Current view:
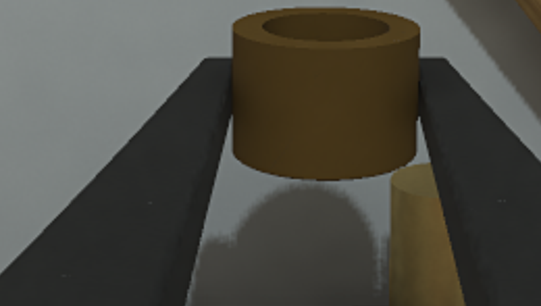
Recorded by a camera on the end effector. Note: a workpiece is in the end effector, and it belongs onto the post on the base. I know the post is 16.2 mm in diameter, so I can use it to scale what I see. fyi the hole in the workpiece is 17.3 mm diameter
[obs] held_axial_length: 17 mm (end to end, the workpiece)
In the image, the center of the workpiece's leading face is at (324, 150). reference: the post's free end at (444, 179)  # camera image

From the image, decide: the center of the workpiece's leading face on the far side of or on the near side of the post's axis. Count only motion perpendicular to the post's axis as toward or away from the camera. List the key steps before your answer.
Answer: Leading end at (324, 150), post at (444, 179)
Gap along the axis ≈ 9.0 mm
Pushed straight on, it lands at (324, 212)
Its miss has a component of 34.5 px to the near side
Scale that way ≈ 2.4 px/mm
Offset = 34.5 / 2.4 = 14.4 mm
Answer: Near side
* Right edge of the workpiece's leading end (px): (416, 152)
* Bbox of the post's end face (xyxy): [390, 162, 499, 198]
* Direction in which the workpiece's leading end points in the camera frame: [-0.02, 0.98, 0.20]
